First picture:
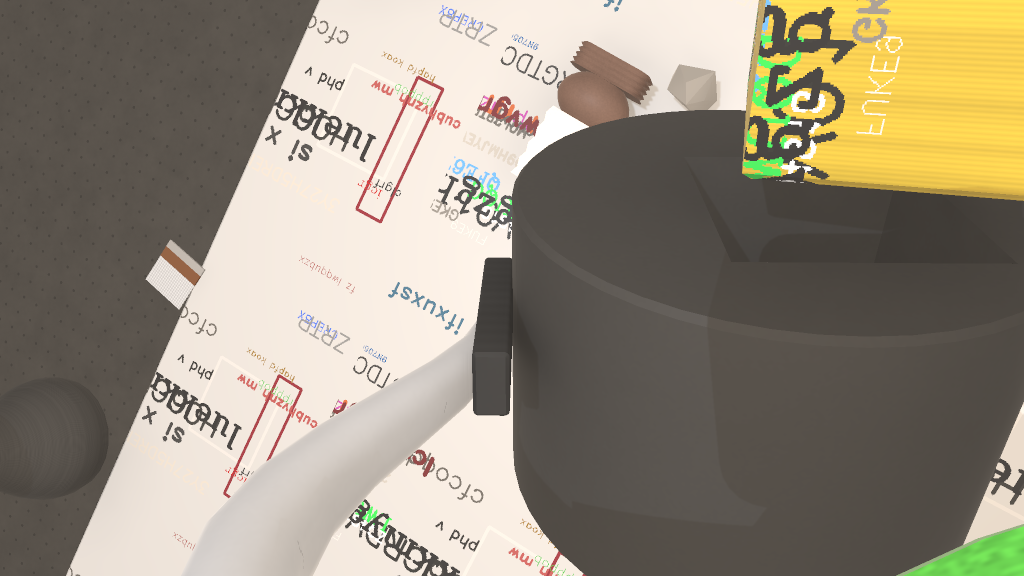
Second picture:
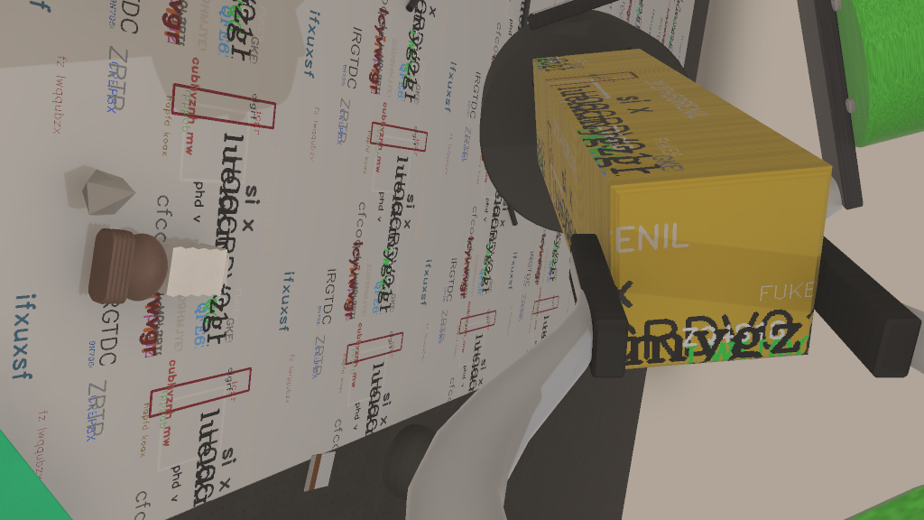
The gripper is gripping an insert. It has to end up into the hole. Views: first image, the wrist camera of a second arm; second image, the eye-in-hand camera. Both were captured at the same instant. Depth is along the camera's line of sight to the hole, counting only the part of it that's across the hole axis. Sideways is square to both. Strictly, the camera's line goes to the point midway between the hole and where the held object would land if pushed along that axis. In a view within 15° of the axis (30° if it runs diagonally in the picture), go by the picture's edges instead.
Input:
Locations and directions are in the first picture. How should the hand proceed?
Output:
Swing the insert's back end 3 degrees away from the viewer, pivoting on its tip. Turn it 14 degrees anticlockwise, as seen from its back end. Shift the insert 4 mm to the left and 4 mm toward the viewer. Then slide it straight in.
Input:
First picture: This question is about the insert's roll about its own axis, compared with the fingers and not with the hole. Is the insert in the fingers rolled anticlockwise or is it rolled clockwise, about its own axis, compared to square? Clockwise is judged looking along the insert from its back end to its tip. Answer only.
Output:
Anticlockwise
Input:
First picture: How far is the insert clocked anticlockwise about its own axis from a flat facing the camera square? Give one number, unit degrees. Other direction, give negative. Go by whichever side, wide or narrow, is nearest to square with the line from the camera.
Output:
10
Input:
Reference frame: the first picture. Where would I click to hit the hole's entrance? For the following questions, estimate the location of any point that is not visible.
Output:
(827, 203)
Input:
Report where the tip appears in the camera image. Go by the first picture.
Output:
(872, 139)
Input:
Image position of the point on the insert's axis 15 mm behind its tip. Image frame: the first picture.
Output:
(897, 29)
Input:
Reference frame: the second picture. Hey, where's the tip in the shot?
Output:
(586, 106)
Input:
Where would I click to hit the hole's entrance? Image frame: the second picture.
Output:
(593, 112)
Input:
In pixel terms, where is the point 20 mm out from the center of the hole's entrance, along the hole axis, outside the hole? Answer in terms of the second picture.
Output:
(602, 126)
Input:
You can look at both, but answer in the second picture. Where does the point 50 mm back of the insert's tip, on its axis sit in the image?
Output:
(616, 145)
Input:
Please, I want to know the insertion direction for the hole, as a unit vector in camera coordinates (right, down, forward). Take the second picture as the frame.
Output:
[0.04, -0.40, 0.92]
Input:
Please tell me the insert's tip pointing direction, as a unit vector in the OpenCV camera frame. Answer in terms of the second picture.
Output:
[0.00, -0.41, 0.91]
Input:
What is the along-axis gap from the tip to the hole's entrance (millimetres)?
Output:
9 mm
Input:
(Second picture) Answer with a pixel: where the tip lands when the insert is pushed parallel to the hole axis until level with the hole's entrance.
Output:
(583, 101)
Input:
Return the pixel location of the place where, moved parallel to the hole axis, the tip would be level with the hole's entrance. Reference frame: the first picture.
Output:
(858, 196)
